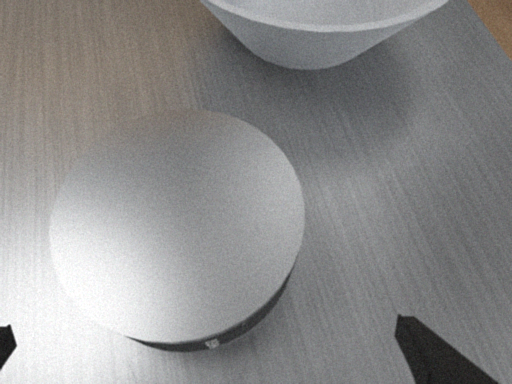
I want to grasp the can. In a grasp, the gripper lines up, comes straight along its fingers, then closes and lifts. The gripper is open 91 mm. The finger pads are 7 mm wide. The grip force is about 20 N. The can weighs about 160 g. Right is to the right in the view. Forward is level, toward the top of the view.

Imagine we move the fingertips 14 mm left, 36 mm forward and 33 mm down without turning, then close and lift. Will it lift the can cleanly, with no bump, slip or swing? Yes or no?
Yes

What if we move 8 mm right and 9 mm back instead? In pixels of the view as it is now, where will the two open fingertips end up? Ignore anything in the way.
(39, 376) and (436, 364)

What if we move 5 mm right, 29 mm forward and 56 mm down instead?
(122, 276) and (350, 271)

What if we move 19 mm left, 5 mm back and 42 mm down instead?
(20, 369) and (300, 361)

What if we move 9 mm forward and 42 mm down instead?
(87, 321) and (351, 315)

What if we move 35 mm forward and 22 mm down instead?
(79, 232) and (357, 226)
